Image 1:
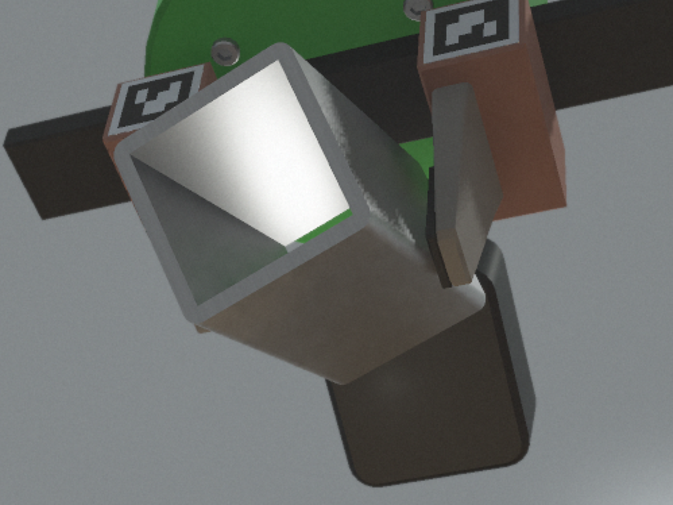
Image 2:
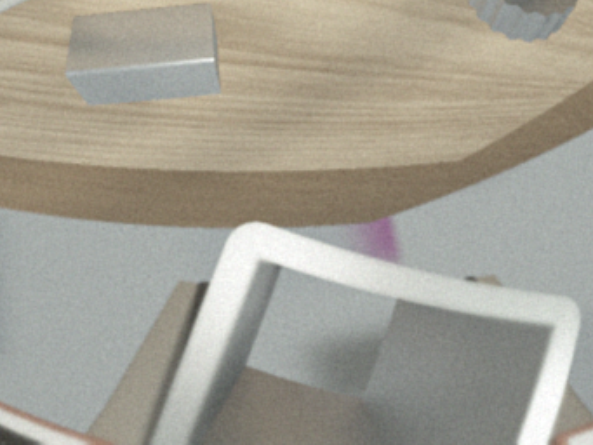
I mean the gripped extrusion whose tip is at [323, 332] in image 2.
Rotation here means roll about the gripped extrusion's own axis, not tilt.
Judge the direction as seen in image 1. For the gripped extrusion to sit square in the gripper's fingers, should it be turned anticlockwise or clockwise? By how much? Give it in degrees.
18 deg clockwise
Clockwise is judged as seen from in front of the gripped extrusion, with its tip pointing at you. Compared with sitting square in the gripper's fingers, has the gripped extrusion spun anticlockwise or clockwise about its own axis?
Anticlockwise
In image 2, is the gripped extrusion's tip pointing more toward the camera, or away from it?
Away
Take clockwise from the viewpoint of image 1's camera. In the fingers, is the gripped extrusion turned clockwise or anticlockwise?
Anticlockwise
